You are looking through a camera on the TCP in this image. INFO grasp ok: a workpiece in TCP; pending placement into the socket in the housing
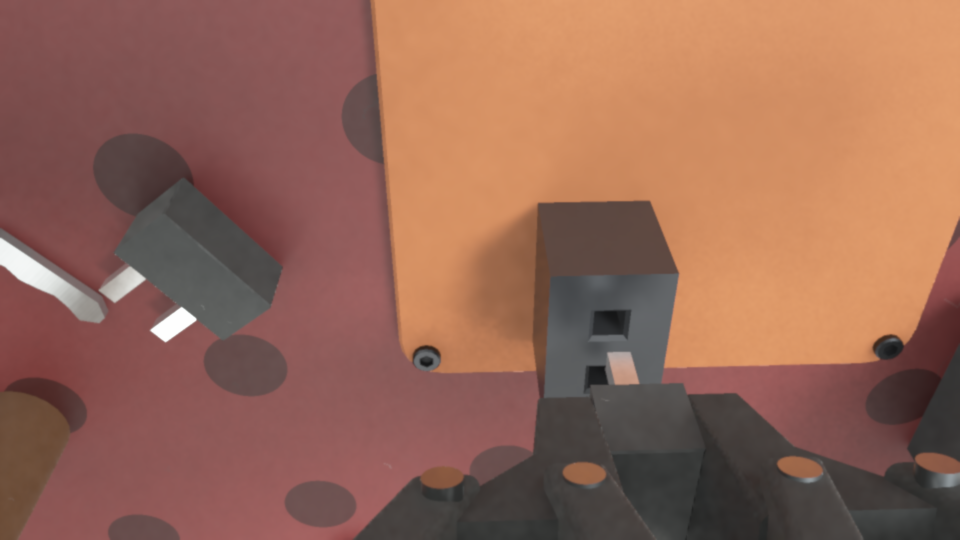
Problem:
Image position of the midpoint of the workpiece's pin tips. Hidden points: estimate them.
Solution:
[614, 389]

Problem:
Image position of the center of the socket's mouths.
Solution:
[606, 353]

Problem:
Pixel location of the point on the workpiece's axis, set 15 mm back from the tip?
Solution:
[631, 459]

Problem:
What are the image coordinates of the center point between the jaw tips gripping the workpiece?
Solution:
[635, 469]

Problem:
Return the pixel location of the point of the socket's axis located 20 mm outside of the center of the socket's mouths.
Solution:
[627, 440]

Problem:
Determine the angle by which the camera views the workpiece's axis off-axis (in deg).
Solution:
44

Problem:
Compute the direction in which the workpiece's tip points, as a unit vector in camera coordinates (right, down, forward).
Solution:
[-0.03, -0.56, 0.83]

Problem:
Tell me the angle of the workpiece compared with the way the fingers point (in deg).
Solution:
18

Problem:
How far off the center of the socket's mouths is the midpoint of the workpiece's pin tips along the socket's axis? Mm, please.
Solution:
8.7 mm

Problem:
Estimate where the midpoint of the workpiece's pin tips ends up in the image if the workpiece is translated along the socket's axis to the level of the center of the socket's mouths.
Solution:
[606, 354]

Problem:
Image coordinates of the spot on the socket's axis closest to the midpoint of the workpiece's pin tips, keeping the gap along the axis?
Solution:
[614, 388]

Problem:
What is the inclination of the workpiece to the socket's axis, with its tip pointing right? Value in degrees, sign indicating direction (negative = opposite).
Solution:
0

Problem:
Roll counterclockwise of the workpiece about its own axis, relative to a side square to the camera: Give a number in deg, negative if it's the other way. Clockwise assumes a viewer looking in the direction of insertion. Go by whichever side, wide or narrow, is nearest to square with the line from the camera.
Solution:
-15
